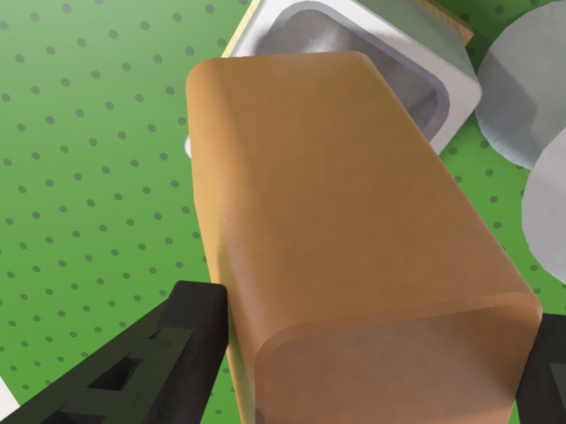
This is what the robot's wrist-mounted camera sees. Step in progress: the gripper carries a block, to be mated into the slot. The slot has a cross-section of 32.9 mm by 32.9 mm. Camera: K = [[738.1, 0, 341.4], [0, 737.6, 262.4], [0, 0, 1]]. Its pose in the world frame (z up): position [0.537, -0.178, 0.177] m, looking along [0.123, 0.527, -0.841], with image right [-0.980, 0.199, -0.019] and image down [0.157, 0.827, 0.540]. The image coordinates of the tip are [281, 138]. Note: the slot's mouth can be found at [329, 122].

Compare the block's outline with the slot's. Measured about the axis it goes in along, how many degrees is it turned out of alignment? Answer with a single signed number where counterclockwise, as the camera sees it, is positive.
+30 degrees
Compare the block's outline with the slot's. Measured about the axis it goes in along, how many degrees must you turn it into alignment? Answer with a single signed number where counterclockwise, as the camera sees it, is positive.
-30 degrees
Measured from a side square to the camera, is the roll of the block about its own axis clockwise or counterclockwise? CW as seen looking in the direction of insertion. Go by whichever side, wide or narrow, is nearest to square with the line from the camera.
clockwise
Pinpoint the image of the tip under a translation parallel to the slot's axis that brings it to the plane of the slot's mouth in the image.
[287, 113]
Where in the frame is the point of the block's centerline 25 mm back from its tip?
[315, 220]
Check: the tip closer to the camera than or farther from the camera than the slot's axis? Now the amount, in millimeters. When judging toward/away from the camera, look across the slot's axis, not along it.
0 mm
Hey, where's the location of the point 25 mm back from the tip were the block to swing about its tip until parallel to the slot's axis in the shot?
[266, 205]
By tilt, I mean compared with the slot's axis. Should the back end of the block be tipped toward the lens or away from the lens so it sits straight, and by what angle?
Toward the lens, 5°
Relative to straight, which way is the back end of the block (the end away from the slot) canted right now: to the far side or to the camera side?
Far side
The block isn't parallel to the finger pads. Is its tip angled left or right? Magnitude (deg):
21° left
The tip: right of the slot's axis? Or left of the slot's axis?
left
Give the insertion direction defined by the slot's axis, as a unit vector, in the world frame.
[0.00, 0.00, -1.00]
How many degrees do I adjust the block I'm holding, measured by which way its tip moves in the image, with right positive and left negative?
18°
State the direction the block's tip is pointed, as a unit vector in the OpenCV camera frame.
[-0.27, -0.63, 0.73]
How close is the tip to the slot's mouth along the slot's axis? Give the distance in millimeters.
12 mm
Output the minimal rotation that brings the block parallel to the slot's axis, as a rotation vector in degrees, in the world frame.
[11, 15, 0]
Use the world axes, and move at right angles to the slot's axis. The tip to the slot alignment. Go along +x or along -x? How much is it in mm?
8 mm -x
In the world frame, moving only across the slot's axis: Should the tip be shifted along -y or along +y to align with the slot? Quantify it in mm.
3 mm +y
